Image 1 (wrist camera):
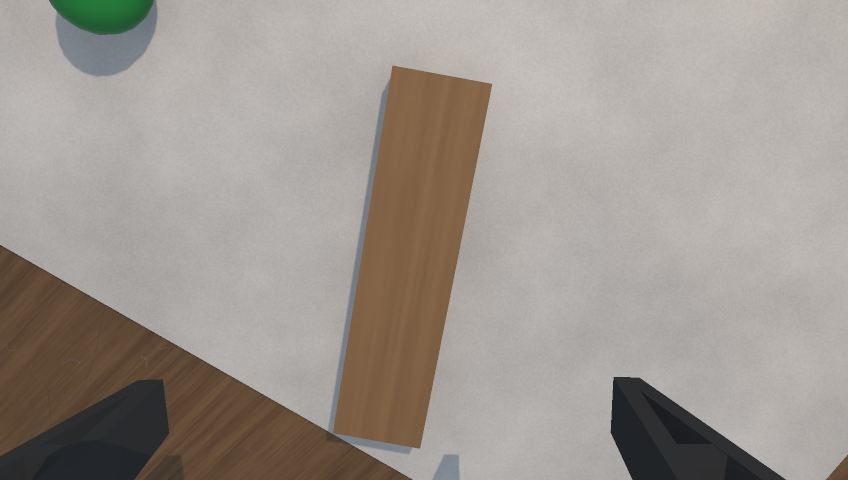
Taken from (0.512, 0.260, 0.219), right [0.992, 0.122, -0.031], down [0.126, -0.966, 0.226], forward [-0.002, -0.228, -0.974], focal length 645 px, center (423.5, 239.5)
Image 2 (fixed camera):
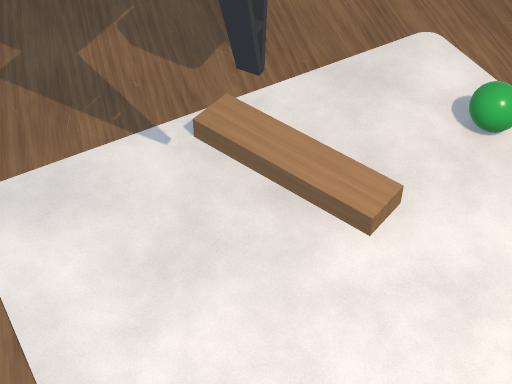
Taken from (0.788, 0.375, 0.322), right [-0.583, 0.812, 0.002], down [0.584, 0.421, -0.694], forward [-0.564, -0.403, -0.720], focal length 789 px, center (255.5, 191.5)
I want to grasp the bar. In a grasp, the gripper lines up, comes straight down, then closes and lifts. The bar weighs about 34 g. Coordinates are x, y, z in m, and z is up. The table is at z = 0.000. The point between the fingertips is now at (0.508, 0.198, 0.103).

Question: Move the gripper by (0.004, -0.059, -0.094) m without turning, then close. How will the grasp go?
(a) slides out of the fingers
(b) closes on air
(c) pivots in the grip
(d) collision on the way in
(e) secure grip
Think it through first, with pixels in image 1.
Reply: Open fingertips: (282, 430) and (526, 430)
Their height above the table: 0.009 m
Way in: clear.
The fingers overlap it by 0.006 m from their tips.
Width at the pads: 0.031 m
Once gripped, the pads press on it head-on.
Weight: about 34 g
Center of mass: (408, 264), 0.061 m horizontally from the middle of where it's gripped
The pads can hold that.
Answer: e

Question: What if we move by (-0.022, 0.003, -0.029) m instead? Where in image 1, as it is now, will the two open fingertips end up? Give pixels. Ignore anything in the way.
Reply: (125, 326) and (490, 324)
